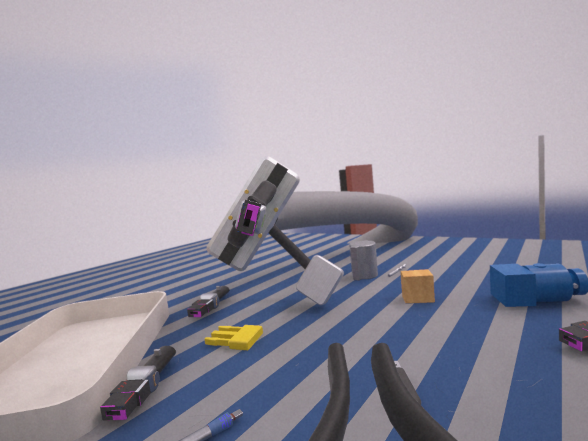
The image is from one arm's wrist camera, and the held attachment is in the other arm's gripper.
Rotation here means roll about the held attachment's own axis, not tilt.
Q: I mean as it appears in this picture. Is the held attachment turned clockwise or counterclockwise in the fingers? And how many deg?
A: counterclockwise, 17 degrees

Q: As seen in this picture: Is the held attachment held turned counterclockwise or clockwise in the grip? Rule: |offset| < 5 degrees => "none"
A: counterclockwise

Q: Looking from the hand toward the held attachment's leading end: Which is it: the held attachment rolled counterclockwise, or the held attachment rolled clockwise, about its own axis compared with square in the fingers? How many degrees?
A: clockwise, 17 degrees

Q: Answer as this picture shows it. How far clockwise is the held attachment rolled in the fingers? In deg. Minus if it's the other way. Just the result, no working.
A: -17
